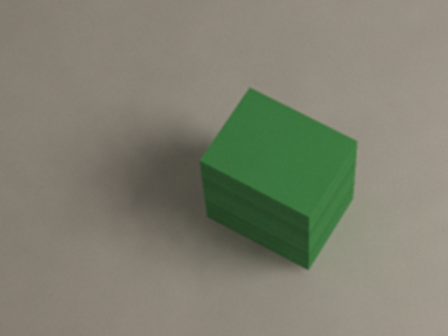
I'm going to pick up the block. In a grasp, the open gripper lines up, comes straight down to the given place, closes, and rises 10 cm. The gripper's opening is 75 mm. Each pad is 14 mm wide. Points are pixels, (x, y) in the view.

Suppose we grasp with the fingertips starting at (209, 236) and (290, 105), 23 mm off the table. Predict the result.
It's held firmly, and lifts cleanly.
